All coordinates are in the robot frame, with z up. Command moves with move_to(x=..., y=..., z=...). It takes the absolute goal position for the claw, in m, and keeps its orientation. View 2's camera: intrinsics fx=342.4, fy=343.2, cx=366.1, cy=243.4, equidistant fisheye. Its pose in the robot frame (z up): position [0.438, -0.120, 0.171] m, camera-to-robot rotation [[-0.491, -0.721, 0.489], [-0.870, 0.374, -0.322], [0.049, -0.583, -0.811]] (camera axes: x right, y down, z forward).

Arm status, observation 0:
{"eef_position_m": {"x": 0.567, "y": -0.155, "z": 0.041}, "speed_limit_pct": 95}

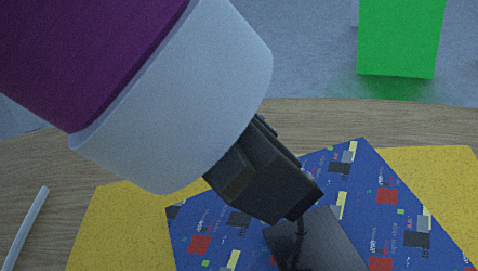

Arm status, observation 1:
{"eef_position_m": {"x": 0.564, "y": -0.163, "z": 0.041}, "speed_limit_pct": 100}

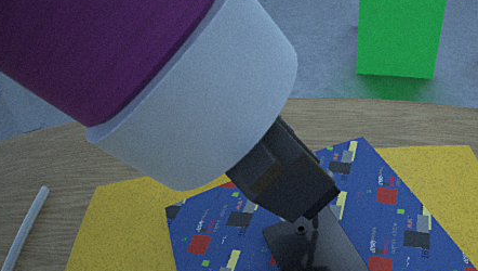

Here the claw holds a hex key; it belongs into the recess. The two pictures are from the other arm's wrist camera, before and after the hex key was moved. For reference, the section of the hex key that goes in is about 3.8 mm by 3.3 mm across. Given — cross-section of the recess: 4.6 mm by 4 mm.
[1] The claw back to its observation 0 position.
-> move_to(x=0.567, y=-0.155, z=0.041)
